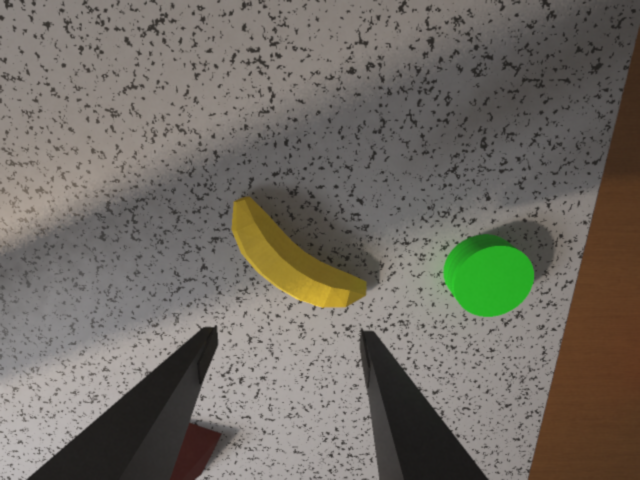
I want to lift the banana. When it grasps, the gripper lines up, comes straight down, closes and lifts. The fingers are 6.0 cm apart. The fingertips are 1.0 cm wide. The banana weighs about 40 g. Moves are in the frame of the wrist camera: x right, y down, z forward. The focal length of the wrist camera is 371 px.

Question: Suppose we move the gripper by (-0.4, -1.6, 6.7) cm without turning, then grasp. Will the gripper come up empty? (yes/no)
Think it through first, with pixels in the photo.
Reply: Open fingertips: (241, 279) and (341, 282)
Their height above the table: 1.5 cm
Way in: a finger hits the banana at (342, 288).
Answer: yes

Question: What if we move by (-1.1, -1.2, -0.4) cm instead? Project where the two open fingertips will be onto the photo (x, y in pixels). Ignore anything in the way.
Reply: (189, 307) and (335, 311)

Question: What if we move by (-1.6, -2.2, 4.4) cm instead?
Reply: (210, 272) and (321, 275)
